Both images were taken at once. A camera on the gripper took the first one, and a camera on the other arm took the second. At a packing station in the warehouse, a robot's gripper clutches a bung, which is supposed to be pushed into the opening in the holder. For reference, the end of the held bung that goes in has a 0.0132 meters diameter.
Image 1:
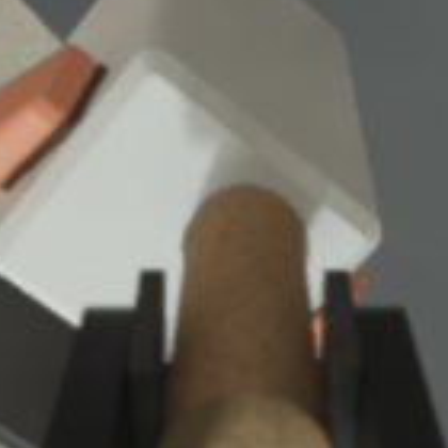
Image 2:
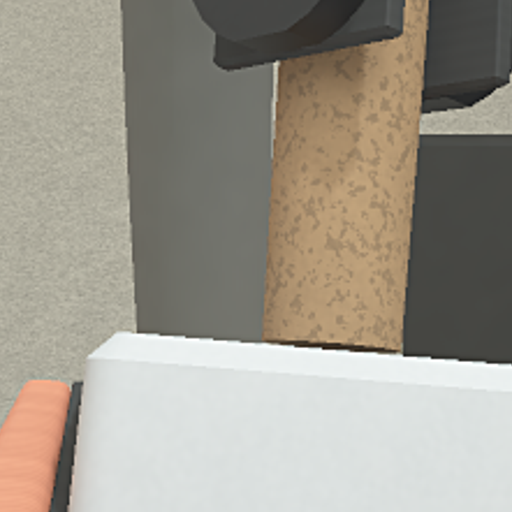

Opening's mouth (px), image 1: (245, 249)
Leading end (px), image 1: (244, 237)
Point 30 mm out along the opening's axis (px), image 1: (246, 398)
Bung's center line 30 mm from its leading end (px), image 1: (244, 388)
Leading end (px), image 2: (331, 346)
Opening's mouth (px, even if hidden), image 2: (348, 363)
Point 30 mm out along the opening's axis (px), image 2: (370, 31)
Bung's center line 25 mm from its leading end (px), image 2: (350, 71)
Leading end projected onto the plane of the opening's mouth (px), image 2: (329, 362)
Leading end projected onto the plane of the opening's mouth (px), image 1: (244, 231)

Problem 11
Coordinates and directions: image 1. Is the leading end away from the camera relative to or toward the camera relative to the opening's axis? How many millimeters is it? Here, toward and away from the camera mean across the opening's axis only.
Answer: Toward, 2 mm

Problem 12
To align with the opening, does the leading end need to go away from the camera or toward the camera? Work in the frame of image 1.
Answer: Away

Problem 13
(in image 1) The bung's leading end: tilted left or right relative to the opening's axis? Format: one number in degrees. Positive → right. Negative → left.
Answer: 0

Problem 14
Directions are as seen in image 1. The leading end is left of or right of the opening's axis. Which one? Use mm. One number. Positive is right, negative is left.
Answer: 0

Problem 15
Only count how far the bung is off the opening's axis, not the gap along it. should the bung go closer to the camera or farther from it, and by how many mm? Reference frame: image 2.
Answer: closer to the camera, 1 mm
